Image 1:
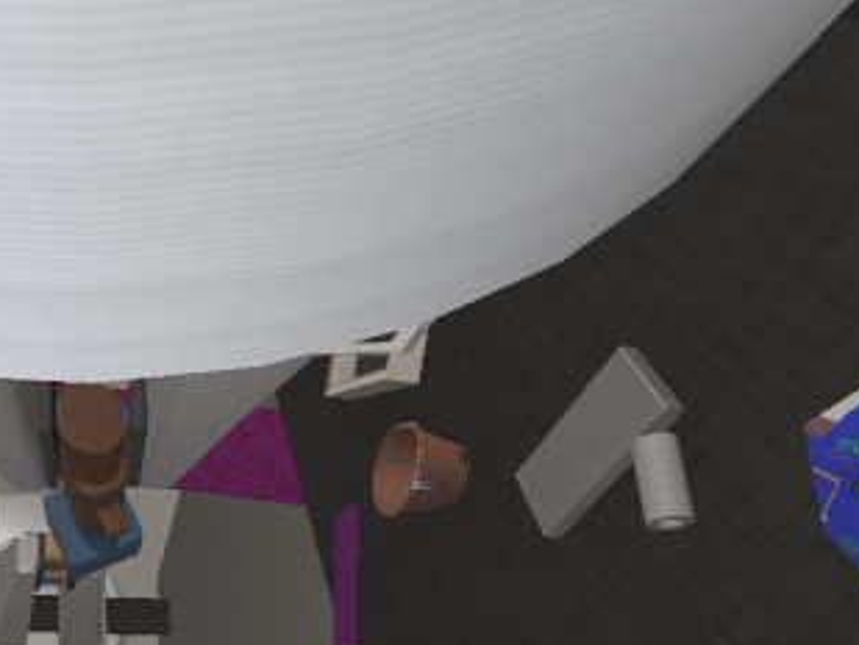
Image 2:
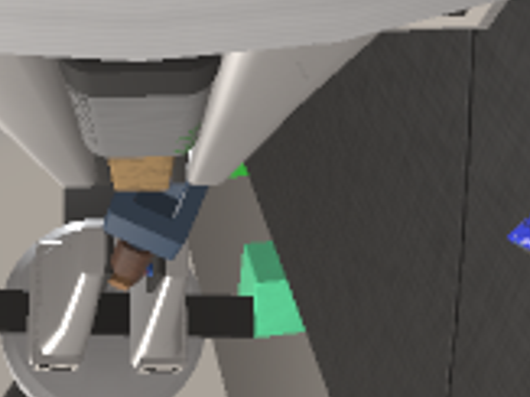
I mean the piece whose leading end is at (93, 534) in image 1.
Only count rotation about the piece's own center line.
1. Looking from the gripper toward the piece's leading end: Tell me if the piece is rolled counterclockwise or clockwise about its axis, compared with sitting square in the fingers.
Counterclockwise

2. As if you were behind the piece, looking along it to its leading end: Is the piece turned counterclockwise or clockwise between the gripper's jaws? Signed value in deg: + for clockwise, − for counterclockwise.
-23

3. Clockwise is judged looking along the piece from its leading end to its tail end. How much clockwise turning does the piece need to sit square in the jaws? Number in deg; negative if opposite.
-23

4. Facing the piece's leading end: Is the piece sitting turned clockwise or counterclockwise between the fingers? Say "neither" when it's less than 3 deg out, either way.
Clockwise
